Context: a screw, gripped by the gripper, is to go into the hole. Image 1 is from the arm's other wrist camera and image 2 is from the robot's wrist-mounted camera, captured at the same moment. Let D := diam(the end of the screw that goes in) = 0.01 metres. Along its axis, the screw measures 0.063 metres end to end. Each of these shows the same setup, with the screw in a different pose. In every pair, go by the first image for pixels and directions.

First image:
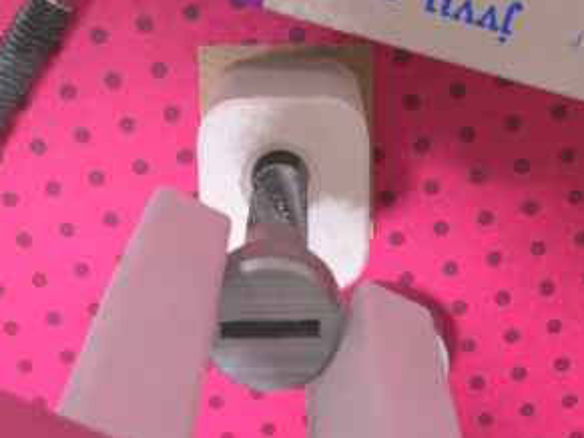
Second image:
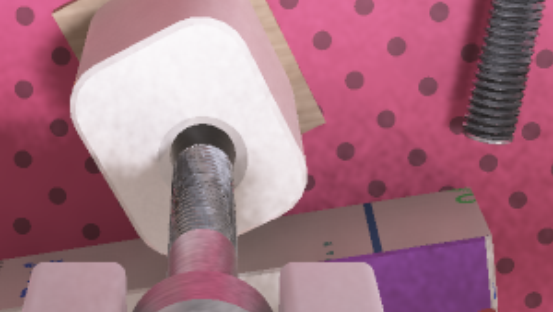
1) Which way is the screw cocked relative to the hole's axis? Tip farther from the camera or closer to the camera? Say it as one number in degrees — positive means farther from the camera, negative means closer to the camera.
0
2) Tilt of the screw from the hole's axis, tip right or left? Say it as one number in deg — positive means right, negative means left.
0
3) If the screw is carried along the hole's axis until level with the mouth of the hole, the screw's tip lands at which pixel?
(280, 181)
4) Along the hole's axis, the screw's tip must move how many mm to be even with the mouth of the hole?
5.3 mm

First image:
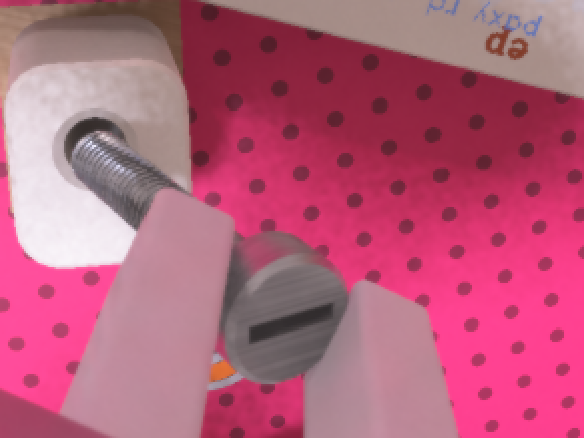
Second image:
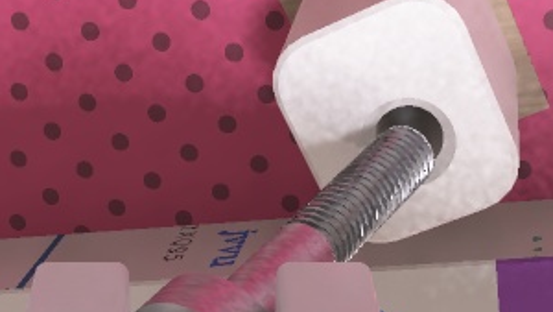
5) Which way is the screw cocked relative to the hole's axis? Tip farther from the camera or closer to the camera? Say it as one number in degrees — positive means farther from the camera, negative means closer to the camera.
-7
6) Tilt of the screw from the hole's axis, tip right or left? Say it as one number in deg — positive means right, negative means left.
-21
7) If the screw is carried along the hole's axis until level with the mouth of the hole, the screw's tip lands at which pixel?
(96, 149)
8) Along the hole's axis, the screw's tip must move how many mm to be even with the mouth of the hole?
3.9 mm
